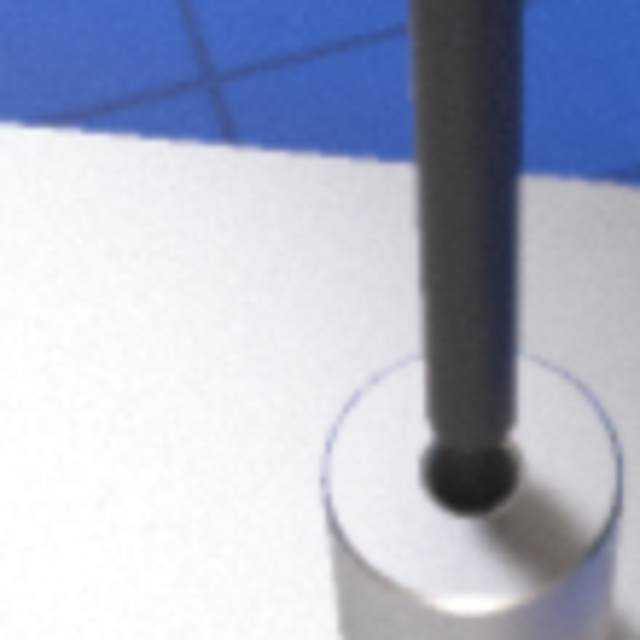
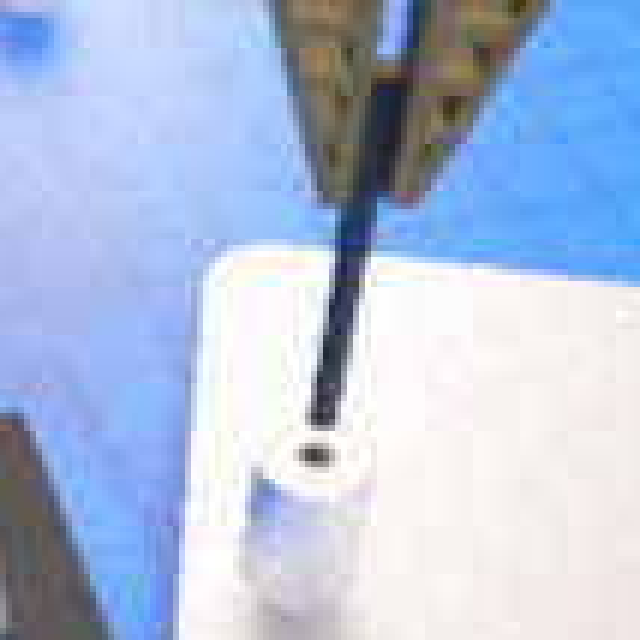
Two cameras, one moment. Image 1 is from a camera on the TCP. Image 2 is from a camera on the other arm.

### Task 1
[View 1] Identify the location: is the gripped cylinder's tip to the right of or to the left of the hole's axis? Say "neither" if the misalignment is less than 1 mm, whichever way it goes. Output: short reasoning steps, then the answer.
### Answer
Lower end at (471, 414), hole at (472, 471)
Gap along the axis ≈ 6.1 mm
Pushed straight in, it lands at (472, 471)
Its miss has a component of 0.2 px right
Scale that way ≈ 18.38 px/mm
Offset = 0.2 / 18.38 = 0.0 mm
Answer: neither
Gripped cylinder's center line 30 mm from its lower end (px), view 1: (467, 53)
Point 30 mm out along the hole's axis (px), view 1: (468, 139)
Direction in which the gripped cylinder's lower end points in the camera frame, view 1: [0.01, 0.45, 0.89]
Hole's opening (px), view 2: (316, 454)
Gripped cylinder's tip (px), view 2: (322, 421)
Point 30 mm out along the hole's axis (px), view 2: (346, 282)
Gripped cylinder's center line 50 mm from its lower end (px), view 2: (375, 113)
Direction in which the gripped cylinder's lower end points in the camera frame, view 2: [-0.04, 0.72, 0.69]
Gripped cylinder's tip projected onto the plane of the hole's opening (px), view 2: (316, 454)
